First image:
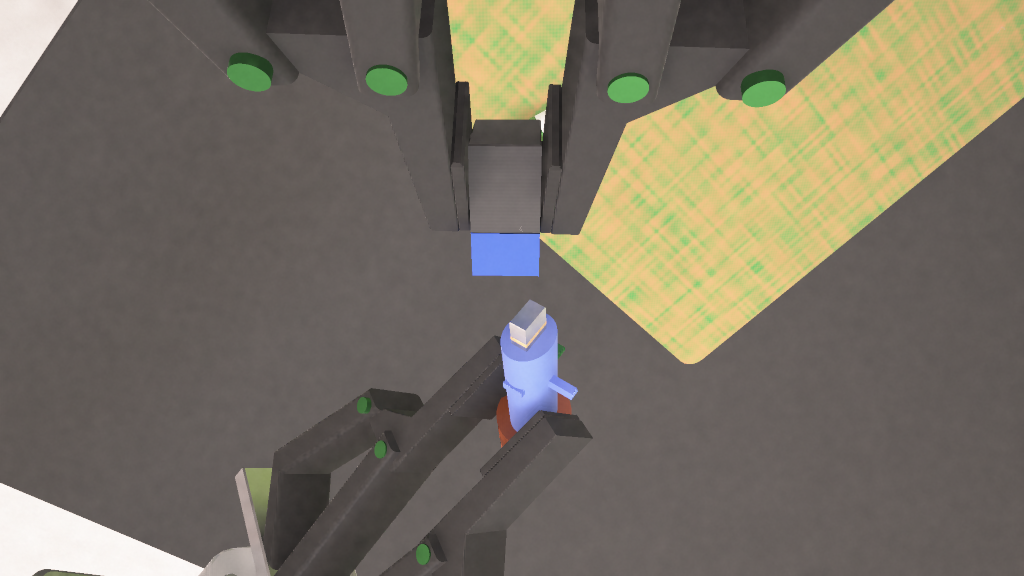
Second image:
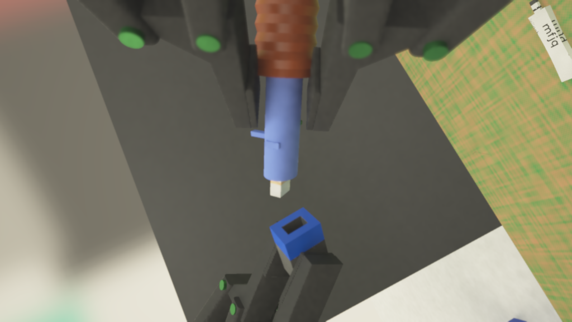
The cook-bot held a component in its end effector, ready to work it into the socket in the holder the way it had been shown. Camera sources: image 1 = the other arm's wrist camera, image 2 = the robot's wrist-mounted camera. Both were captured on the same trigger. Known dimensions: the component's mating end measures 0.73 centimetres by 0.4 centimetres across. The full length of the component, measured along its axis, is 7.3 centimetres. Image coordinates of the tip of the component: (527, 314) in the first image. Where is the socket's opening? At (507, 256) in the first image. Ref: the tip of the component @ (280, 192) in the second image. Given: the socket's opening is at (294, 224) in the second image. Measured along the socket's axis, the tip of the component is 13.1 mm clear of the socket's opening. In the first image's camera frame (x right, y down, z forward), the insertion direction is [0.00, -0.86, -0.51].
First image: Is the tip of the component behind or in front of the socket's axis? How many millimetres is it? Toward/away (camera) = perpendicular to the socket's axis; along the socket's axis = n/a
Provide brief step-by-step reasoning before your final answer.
The first image: tip at (527, 314), socket at (507, 256)
The second image: tip at (280, 192), socket at (294, 224)
Let g be the gap along the axis, d the offset away from the first image's camera, and s the offset to the right in the first image
s ≈ 4.1 mm
In the first image it looks 11.8 mm out along the axis: 0.89 g - 0.46 d + 0.01 s = 11.8
In the second image it looks -1.6 mm across the axis (right is positive): 0.95 d - 0.31 s = -1.6
Solving: g = 13.0 mm, d = -0.3 mm
So: in front, 0.3 mm

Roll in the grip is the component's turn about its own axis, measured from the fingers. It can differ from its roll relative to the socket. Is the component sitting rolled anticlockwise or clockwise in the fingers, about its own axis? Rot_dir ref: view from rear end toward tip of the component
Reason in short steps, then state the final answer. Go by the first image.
Across its tip, its midline runs from (519, 310) to (535, 319)
Square in the fingers, that would run from (523, 307) to (532, 321)
So it's rolled about 27° clockwise
So: clockwise

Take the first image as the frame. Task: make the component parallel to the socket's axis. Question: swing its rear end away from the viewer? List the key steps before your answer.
Tip at (527, 314)
30 mm back along its center line: (532, 390)
If it were straight, that would be at (526, 425)
The difference has a component of 29.5 px away from the viewer
At about 2.92 px/mm, that's 29.5 / 2.92 = 10.1 mm
Its rear end leans asin(10.1 / 30) = 20° that way, so its tip points toward the viewer
So: no

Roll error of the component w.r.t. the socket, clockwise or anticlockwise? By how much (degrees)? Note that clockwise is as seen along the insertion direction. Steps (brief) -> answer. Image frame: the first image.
Across its tip, its midline runs from (519, 310) to (535, 319)
Matched to the socket, that would run from (517, 314) to (537, 314)
So it's rolled about 35° anticlockwise
So: anticlockwise, 35 deg

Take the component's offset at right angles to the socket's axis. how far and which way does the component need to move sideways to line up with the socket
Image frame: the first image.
4.1 mm left

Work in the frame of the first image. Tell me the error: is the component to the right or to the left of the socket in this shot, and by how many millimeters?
To the right, 4.1 millimeters

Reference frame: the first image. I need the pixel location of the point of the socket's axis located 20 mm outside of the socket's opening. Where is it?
(507, 341)

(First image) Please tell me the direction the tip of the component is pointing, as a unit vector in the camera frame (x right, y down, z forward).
[-0.06, -0.64, -0.77]

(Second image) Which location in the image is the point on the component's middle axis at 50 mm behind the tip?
(285, 44)

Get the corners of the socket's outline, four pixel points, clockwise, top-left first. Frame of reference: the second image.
(281, 227), (300, 216), (307, 222), (288, 234)

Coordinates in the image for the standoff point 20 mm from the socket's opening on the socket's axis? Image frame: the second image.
(281, 182)

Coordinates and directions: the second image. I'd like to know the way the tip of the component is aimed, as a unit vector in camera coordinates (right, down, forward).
[-0.04, 0.94, 0.35]

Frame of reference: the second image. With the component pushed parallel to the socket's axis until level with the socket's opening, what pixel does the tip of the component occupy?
(288, 219)

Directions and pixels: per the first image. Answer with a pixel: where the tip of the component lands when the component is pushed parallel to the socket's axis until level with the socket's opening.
(528, 256)

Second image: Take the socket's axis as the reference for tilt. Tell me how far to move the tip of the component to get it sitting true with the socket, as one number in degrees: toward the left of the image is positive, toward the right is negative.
-18°
